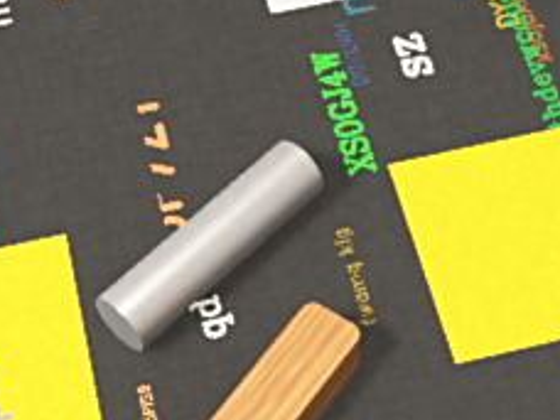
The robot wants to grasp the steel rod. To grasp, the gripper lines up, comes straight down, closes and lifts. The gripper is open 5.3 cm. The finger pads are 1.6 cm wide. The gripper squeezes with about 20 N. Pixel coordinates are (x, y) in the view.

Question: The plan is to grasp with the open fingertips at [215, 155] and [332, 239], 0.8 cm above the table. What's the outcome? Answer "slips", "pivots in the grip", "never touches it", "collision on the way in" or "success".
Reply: success
